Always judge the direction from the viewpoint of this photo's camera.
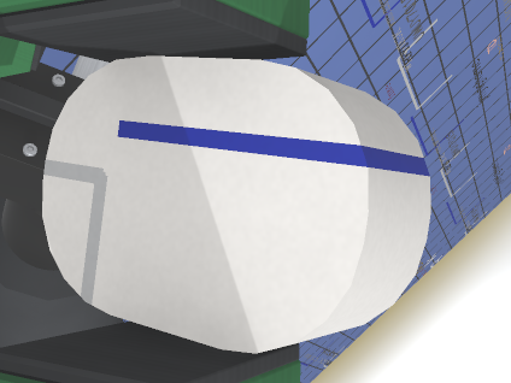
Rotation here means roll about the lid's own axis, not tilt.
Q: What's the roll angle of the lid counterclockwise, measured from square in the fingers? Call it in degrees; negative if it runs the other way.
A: -7
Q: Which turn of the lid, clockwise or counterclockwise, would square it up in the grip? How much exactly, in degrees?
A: counterclockwise, 7 degrees
